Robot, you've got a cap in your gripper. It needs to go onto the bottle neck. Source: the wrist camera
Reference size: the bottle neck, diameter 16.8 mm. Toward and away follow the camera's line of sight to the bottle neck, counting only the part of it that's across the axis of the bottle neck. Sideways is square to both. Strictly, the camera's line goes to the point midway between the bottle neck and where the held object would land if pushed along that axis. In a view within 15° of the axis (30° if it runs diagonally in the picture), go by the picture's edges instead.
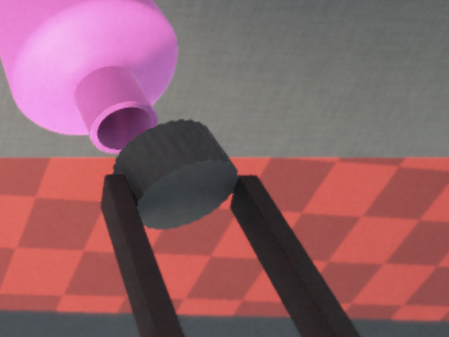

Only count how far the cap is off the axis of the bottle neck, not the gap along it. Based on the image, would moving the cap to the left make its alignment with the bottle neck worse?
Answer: No
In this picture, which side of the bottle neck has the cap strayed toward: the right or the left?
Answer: It has strayed toward the right.
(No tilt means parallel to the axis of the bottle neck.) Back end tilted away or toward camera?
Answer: away
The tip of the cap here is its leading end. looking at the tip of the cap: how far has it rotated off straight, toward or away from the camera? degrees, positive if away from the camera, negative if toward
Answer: -9°
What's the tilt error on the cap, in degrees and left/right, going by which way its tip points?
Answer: 3° left
